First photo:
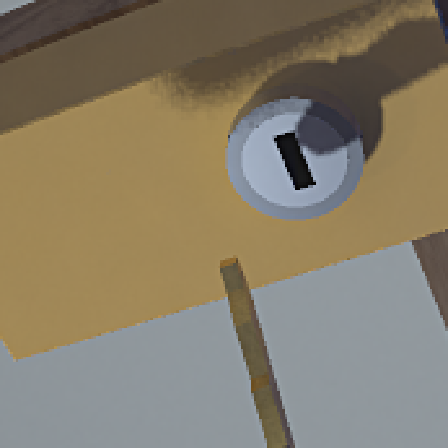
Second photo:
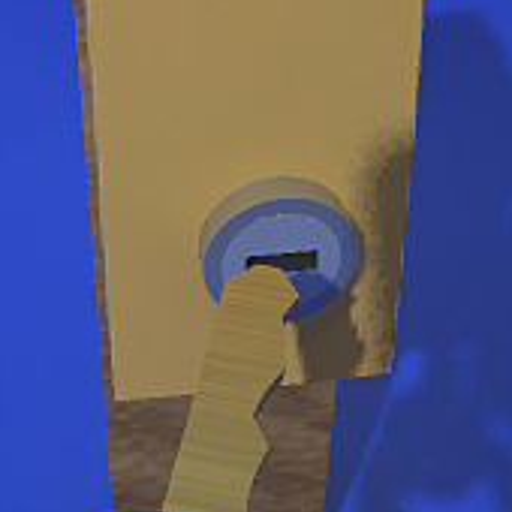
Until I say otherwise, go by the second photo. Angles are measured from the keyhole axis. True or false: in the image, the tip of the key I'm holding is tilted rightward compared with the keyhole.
True

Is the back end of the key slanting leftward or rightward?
It slants leftward.

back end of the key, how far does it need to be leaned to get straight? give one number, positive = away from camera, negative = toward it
-4.2°

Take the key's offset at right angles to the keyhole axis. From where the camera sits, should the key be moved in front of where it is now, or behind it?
behind

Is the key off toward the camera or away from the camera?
toward the camera

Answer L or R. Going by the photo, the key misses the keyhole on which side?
L

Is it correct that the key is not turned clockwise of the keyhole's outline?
No

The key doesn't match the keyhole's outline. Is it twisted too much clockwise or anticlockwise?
clockwise

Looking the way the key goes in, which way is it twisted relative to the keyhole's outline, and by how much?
Clockwise, 4.9°
